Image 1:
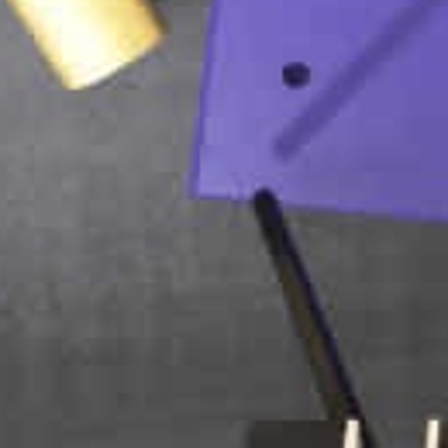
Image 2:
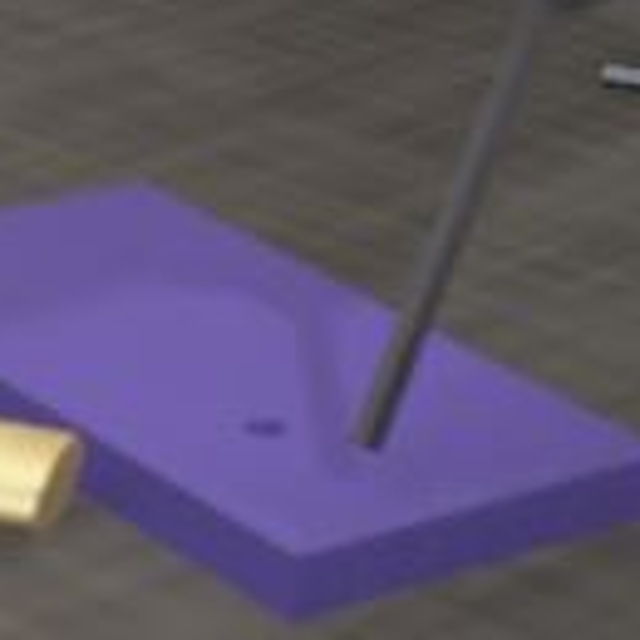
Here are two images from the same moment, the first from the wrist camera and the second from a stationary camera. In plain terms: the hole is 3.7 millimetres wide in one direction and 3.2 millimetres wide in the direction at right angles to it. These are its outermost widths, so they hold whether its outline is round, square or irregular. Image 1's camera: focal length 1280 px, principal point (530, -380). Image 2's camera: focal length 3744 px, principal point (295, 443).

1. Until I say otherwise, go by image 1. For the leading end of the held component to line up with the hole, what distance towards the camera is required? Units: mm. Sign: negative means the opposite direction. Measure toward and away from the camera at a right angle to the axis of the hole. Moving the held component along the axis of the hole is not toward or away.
14
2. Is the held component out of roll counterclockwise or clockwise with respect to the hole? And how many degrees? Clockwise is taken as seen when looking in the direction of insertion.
Unclear from this view: somewhere between 0° and 35° counterclockwise. A closer look or another angle would help.
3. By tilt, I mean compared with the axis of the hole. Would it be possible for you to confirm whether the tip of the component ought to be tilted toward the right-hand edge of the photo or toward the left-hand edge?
It ought to be tilted toward the right-hand edge.
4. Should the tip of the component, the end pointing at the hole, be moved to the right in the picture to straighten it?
Yes
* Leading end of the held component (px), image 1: (262, 198)
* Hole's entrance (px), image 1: (295, 74)
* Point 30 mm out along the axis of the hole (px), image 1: (255, 219)
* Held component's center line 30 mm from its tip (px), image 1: (329, 373)
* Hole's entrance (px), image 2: (265, 428)
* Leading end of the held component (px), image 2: (364, 446)
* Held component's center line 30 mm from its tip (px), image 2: (510, 83)
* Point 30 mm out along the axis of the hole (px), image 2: (297, 72)
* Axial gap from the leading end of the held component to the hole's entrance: 4 mm
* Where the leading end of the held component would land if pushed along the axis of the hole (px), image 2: (359, 495)
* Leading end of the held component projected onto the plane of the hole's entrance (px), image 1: (267, 179)
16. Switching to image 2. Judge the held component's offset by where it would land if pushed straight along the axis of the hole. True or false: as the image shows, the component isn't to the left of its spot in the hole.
True
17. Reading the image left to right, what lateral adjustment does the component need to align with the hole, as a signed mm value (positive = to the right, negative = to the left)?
-8 mm
